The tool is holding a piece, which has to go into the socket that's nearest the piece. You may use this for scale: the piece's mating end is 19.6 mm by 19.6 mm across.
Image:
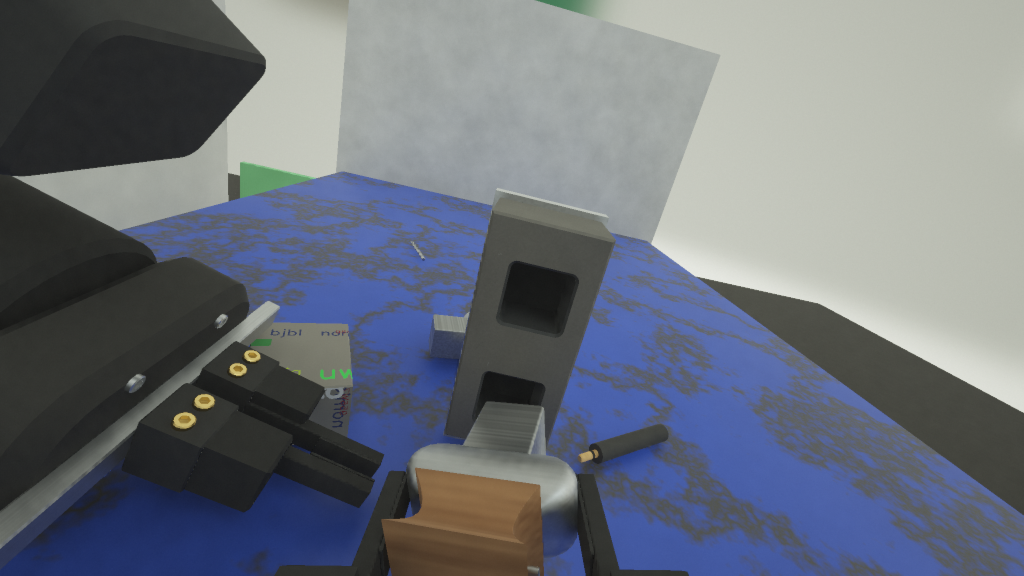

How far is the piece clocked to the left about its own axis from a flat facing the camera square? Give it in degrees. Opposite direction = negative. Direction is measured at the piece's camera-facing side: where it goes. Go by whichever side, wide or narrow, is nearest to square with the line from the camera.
20

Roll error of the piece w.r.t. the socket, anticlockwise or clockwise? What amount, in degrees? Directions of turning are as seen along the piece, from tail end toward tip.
anticlockwise, 17°

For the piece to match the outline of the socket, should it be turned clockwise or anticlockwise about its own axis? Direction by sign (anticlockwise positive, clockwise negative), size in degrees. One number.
-17

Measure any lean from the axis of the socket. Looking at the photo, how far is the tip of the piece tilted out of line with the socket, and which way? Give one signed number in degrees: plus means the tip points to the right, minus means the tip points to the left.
11°

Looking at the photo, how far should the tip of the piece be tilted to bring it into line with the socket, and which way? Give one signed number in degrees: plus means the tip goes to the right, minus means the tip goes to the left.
-11°

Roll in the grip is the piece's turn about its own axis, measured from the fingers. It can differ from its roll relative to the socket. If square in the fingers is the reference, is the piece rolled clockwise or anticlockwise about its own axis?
anticlockwise

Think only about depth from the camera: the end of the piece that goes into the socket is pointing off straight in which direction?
Away from the camera

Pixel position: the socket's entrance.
(507, 403)

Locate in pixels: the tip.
(516, 428)

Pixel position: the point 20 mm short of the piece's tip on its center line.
(500, 471)

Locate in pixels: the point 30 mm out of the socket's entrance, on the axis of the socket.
(501, 466)

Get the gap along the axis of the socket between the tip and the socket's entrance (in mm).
13.5 mm

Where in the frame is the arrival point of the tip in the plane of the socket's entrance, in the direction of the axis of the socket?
(517, 403)

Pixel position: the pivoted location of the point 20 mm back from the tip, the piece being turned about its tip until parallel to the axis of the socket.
(513, 475)
